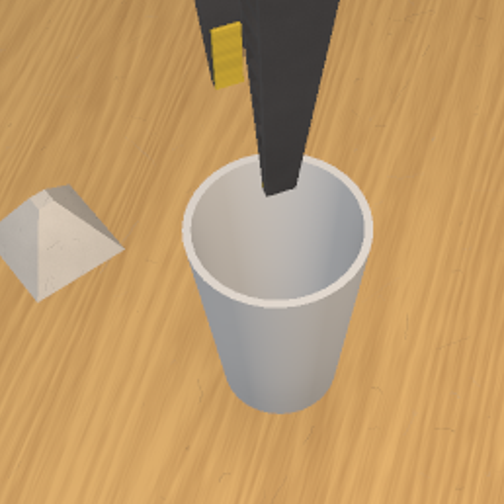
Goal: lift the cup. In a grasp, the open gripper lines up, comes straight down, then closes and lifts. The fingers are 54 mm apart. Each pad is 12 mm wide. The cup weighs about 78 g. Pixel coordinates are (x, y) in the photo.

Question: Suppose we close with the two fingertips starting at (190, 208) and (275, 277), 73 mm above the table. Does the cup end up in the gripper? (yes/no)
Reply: yes
